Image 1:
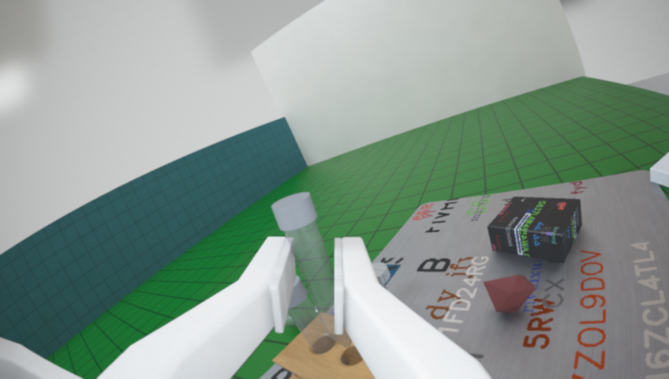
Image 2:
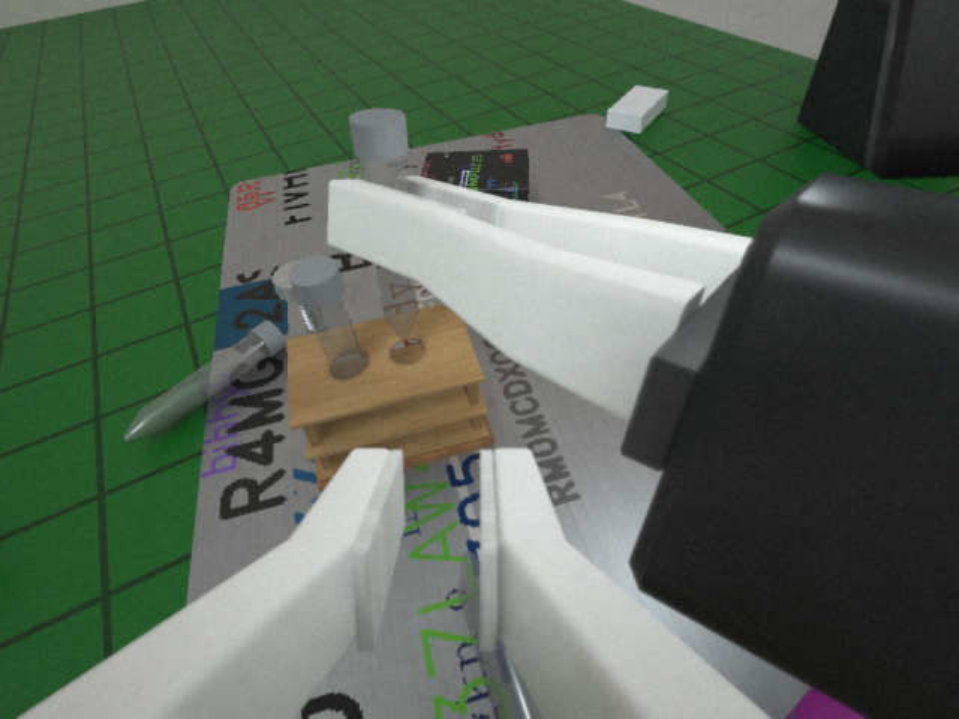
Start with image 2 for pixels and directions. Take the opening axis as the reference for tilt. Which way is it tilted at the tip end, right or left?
left
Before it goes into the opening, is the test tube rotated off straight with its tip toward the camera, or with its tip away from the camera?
It's rotated with its tip toward the camera.
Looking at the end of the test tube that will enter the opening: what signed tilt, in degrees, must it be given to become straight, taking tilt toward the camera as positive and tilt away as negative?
-4.0°
